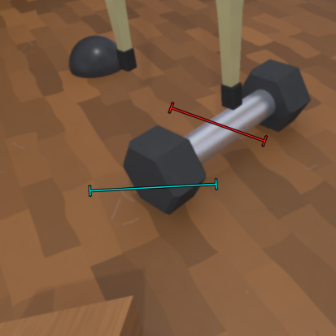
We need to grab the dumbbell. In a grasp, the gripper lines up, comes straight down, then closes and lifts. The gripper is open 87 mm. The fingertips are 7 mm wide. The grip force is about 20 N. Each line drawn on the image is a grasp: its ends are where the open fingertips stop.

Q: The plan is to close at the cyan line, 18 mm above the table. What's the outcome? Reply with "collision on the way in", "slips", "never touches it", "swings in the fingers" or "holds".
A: slips
